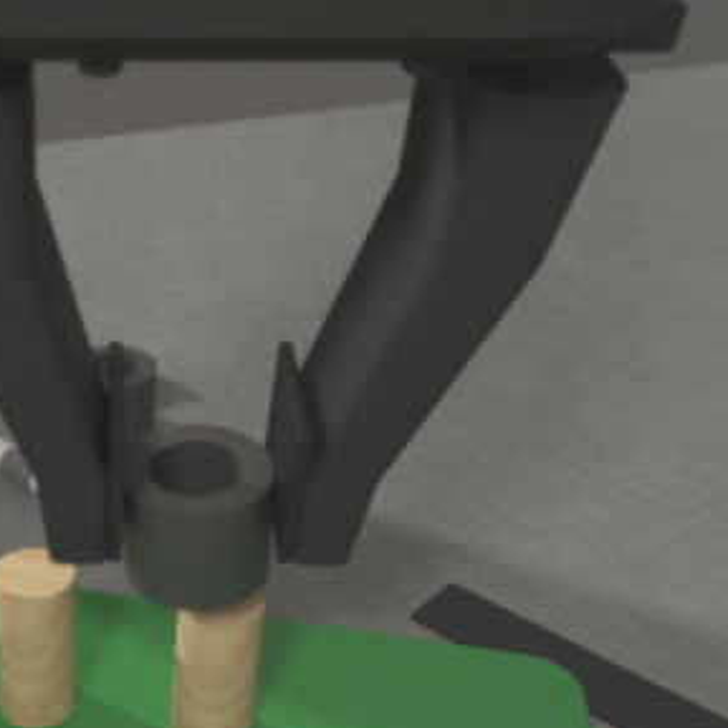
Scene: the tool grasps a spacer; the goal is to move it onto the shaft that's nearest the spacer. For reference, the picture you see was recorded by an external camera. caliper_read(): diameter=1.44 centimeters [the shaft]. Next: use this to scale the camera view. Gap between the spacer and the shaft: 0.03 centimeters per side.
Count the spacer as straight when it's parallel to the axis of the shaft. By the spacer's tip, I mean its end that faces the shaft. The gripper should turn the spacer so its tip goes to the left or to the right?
So the tip goes to the left.

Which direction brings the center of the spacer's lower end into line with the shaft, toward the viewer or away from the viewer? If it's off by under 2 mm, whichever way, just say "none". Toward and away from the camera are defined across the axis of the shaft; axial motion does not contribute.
none
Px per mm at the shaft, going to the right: 5.9
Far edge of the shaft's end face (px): (223, 574)
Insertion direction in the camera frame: [0.00, 0.85, 0.53]
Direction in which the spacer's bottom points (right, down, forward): [0.07, 0.81, 0.58]
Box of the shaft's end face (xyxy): [179, 574, 264, 627]

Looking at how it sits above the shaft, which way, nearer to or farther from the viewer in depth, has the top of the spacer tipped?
Toward the viewer

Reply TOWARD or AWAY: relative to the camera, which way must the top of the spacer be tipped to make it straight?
AWAY
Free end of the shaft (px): (221, 600)
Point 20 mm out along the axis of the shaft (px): (229, 502)
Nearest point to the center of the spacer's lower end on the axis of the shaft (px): (224, 567)
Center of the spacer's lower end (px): (196, 562)
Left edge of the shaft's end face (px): (179, 596)
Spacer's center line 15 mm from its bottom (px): (195, 491)
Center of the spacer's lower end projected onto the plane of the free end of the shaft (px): (194, 595)
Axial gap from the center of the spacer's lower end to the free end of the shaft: 7.0 mm
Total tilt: 5°
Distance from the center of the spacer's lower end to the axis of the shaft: 4.8 mm
